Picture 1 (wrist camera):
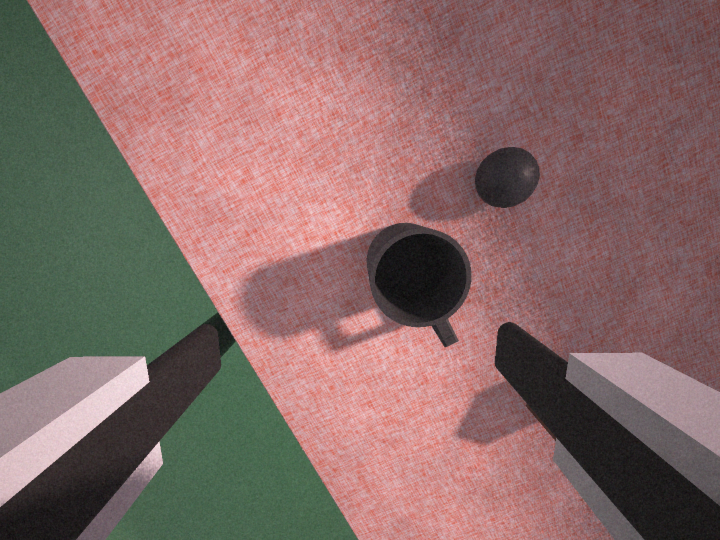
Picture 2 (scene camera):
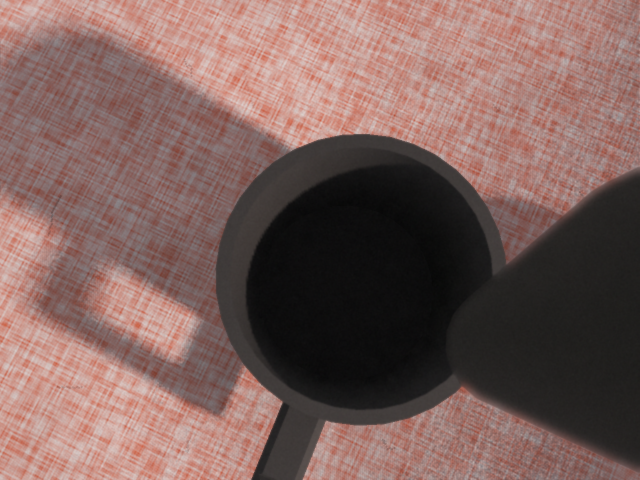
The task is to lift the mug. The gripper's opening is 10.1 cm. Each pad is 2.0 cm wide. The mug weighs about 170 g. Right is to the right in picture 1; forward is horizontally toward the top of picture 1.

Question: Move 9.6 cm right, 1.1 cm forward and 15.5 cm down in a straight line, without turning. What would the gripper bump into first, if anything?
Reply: The mug
